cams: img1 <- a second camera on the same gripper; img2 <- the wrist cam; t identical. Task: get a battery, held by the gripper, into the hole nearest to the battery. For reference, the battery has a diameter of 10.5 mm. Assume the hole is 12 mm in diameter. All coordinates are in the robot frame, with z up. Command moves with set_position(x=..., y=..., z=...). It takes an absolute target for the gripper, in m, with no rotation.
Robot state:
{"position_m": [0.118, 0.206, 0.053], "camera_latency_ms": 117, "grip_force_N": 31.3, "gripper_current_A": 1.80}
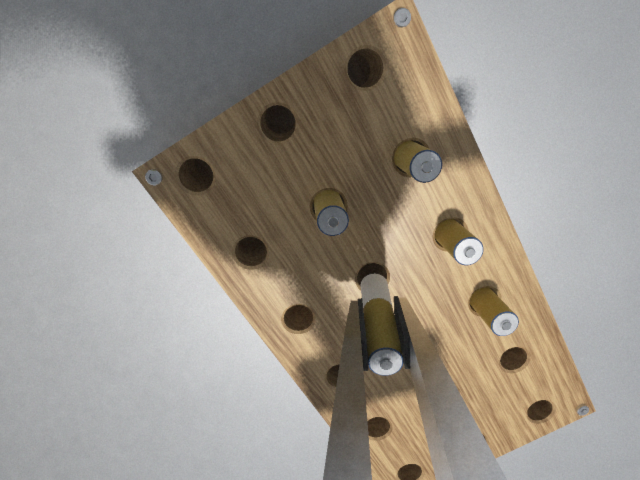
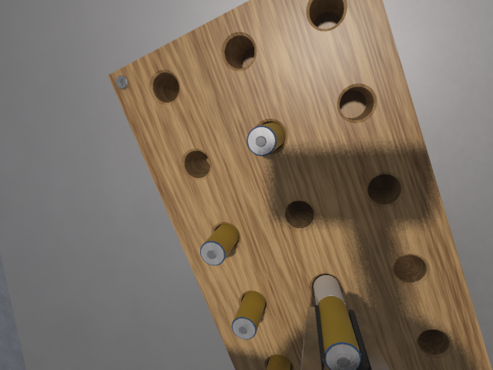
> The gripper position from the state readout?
[0.118, 0.206, 0.053]
